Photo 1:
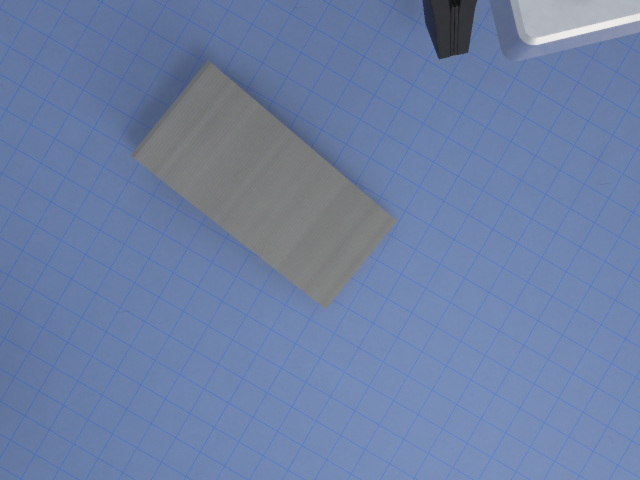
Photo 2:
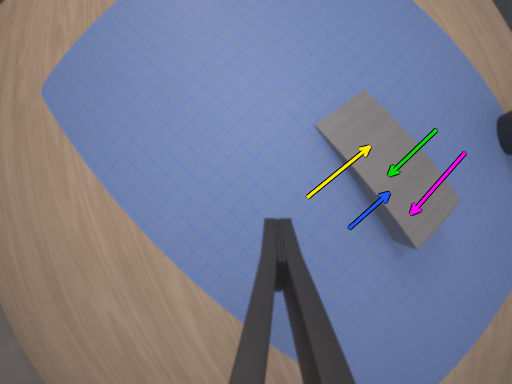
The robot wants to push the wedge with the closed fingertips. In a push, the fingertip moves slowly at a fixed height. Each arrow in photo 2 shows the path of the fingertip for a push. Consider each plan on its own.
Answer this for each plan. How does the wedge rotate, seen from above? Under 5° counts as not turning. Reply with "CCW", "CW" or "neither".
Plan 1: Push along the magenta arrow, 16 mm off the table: CW
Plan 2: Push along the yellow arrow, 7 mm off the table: CW
